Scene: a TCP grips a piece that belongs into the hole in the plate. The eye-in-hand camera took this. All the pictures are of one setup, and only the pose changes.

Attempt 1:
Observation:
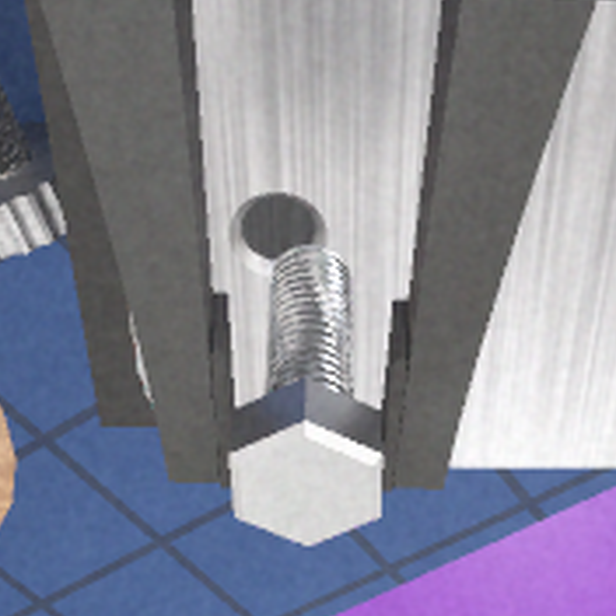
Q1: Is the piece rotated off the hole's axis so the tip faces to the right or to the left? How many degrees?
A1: 0°
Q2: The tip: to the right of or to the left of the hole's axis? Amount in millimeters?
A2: Right, 4.3 mm
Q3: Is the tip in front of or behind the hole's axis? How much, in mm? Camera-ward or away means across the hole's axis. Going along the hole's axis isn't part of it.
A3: In front, 9.8 mm
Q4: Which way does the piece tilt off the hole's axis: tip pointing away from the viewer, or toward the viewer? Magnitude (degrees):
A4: 0°
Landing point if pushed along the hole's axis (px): [313, 172]
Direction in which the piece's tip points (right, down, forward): [-0.01, -0.78, 0.62]

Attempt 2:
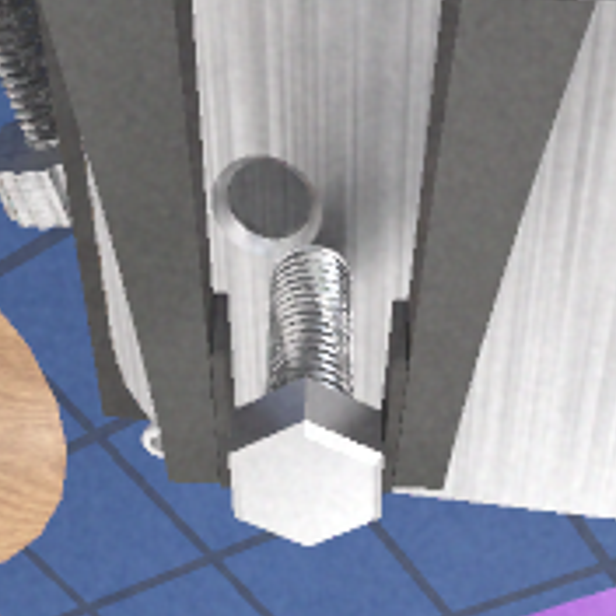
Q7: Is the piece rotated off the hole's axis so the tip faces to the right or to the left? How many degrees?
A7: Left, 10°
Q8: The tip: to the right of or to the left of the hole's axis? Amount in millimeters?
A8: Right, 7.7 mm
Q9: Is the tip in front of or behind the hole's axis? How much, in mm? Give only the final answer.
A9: Behind, 4.6 mm
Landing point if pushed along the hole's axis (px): [316, 263]
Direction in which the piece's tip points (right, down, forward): [-0.01, -0.78, 0.62]

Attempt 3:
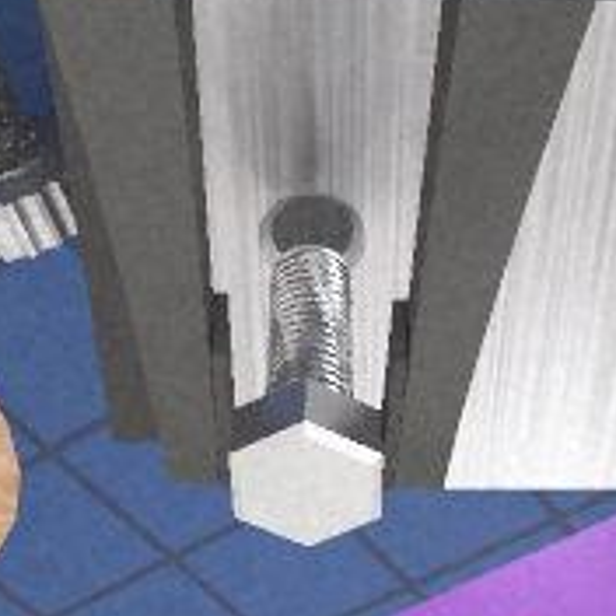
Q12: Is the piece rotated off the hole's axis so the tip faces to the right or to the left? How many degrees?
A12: 0°
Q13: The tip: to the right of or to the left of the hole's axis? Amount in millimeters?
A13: 0.0 mm
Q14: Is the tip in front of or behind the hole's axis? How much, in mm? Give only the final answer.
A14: 0.0 mm
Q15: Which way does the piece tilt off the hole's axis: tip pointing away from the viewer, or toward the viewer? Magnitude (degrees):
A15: 0°
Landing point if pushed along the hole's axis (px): [312, 239]
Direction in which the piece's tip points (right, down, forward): [-0.01, -0.78, 0.62]

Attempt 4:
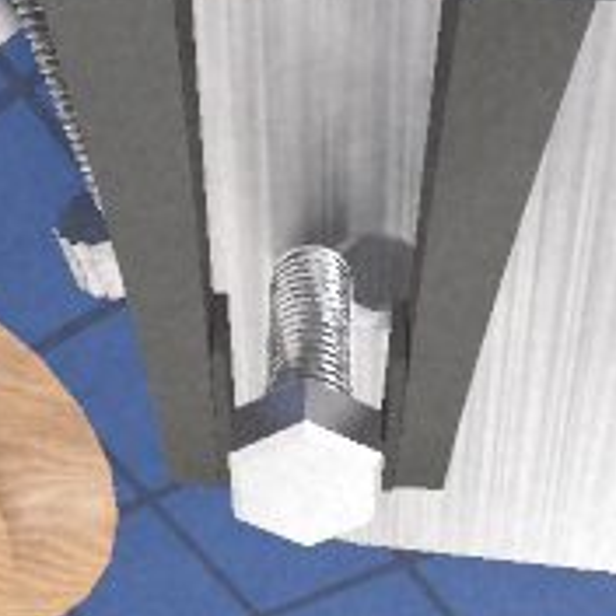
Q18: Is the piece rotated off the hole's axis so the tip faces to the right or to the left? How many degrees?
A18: Left, 10°
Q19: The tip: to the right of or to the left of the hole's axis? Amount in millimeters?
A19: Left, 7.8 mm
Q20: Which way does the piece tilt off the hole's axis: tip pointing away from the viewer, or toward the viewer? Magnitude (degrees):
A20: Toward, 2°
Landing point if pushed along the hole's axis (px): [312, 273]
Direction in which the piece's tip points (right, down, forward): [-0.01, -0.78, 0.62]

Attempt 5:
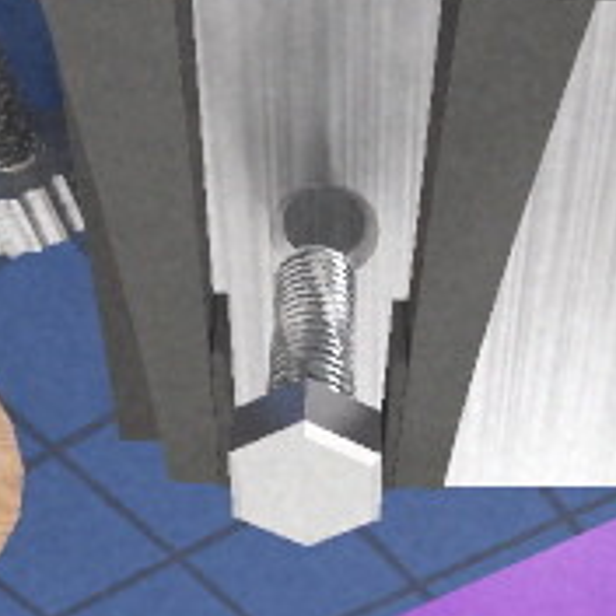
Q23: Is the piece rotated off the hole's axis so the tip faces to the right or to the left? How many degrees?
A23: Right, 1°
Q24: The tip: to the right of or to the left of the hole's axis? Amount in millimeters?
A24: Left, 0.9 mm
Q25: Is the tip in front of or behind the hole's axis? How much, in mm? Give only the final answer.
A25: Behind, 2.6 mm
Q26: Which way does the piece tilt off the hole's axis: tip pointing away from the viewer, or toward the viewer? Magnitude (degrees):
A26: 0°
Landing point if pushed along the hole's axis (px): [316, 250]
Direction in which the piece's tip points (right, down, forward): [0.00, -0.78, 0.62]

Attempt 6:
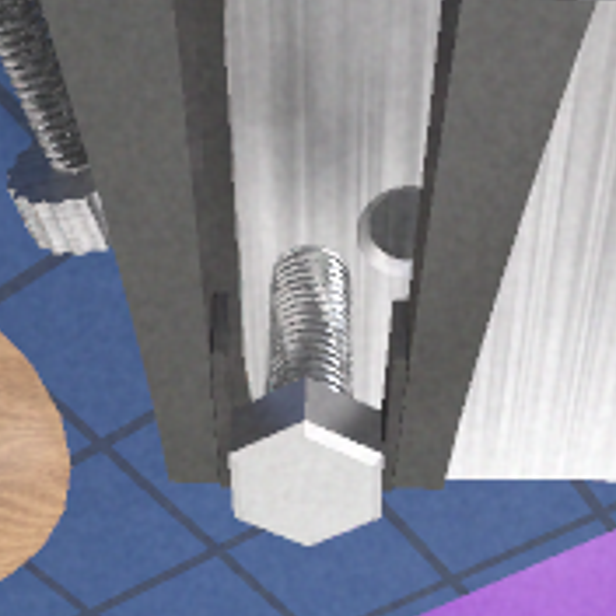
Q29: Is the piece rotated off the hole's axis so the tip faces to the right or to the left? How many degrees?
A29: 0°
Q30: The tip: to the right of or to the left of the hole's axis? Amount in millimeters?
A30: Left, 12.1 mm
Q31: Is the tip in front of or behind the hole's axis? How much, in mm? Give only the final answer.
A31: In front, 1.8 mm
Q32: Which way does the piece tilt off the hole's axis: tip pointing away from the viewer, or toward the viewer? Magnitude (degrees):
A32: 0°
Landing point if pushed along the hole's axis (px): [312, 222]
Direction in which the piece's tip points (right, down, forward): [-0.01, -0.78, 0.62]

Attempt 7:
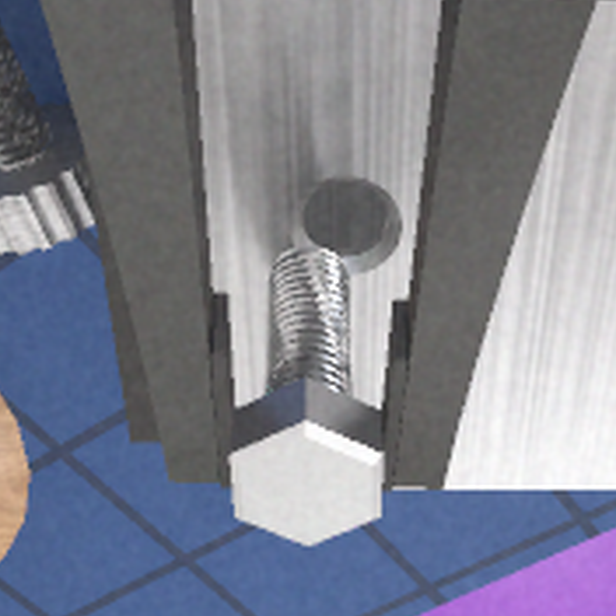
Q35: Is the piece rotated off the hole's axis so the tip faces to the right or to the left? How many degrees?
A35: 0°
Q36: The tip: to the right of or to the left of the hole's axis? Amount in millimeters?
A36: Left, 4.2 mm
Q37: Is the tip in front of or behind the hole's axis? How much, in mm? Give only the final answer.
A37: Behind, 6.0 mm
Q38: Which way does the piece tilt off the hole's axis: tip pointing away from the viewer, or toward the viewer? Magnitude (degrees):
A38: 0°
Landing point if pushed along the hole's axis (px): [309, 270]
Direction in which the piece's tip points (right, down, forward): [-0.02, -0.78, 0.62]

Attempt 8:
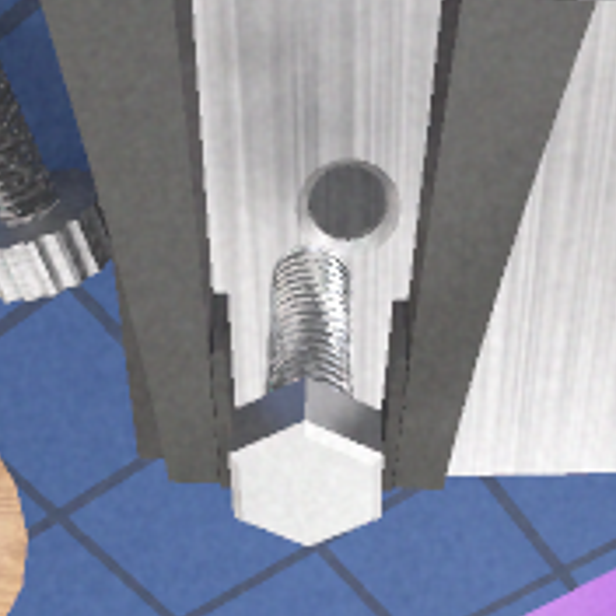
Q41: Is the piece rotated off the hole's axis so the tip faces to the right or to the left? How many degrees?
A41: Right, 3°
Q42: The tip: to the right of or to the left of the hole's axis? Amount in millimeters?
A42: Left, 5.2 mm
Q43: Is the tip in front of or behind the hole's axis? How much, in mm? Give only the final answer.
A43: Behind, 0.7 mm
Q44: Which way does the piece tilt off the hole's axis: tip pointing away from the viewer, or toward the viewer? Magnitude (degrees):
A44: Toward, 7°
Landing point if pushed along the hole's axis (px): [308, 217]
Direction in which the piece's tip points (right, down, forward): [-0.01, -0.78, 0.62]
